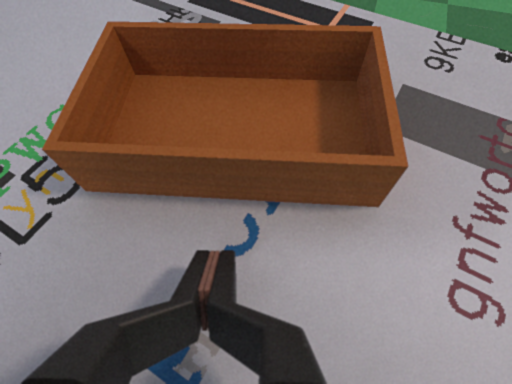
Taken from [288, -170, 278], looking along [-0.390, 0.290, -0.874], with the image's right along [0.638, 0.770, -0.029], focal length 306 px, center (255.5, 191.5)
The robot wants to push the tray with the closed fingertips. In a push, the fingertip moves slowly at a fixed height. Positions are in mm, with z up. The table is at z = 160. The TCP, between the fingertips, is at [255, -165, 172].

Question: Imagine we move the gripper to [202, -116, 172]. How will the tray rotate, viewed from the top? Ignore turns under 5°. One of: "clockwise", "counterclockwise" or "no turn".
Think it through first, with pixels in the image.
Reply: The push goes from [216, 268] to [235, 113].
In the image, it goes mostly up.
The center of mass is at [235, 115].
The push's line passes through the center of mass.
Pushing up, through the center of mass, slides it with almost no turn.
Answer: no turn
